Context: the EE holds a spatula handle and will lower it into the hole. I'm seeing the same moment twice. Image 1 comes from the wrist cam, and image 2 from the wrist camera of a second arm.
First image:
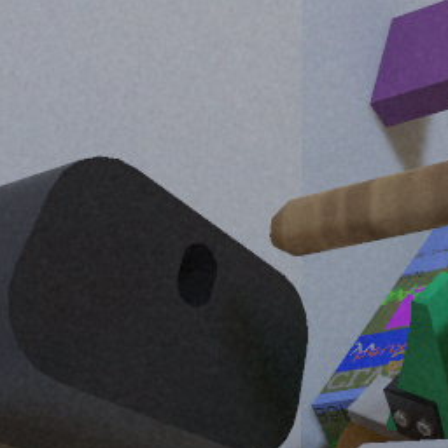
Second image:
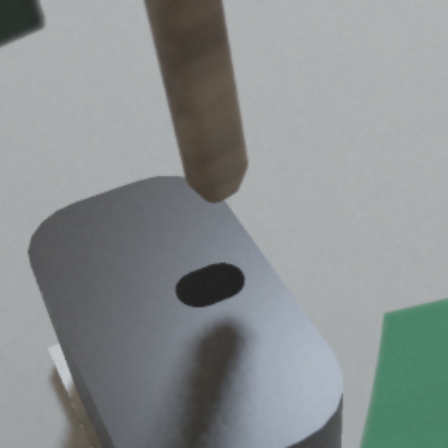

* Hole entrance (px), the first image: (197, 274)
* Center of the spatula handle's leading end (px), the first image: (278, 231)
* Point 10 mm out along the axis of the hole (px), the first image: (241, 264)
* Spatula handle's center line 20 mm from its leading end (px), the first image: (372, 210)
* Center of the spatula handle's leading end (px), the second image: (221, 191)
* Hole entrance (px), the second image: (210, 284)
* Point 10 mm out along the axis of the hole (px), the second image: (204, 242)
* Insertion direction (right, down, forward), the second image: [0.03, 0.62, 0.79]
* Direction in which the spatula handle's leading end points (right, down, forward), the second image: [0.10, 0.62, 0.77]
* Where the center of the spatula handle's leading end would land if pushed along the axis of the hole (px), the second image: (230, 271)
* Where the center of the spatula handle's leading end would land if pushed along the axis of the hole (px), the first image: (199, 250)
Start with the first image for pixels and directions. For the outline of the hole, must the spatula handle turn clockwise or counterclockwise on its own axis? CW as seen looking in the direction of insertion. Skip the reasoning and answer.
Clockwise
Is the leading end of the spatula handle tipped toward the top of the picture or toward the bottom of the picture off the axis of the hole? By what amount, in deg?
0.9 degrees up
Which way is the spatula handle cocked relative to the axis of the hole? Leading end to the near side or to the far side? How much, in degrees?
3.7 degrees to the far side
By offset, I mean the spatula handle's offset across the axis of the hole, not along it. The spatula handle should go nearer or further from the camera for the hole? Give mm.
Nearer, 2 mm.
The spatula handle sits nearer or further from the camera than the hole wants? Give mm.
Further, 2 mm.
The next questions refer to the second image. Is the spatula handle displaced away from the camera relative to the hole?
Yes
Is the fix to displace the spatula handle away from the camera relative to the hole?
No
